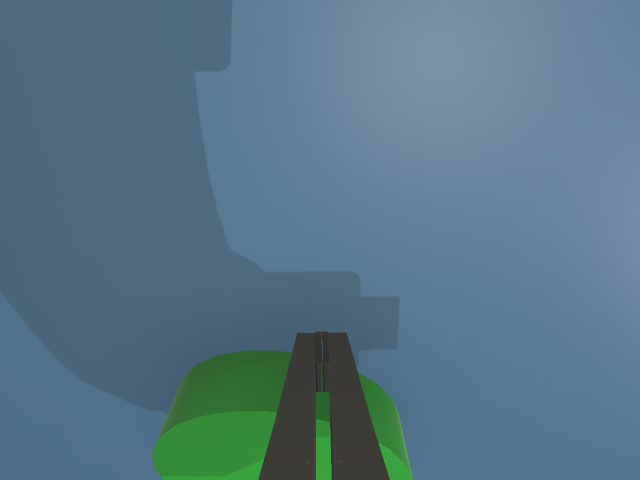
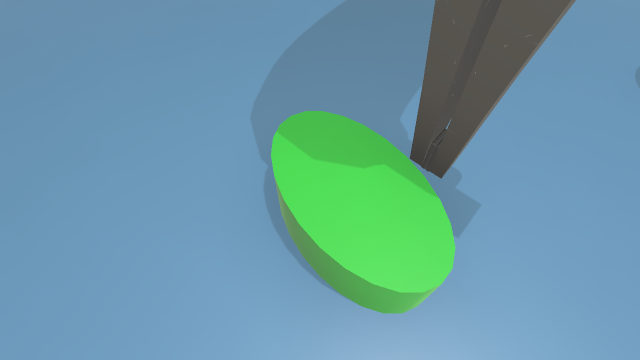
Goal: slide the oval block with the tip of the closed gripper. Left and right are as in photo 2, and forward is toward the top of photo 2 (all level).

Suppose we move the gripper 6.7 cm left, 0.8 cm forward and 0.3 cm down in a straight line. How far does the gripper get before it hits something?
About 1.3 cm
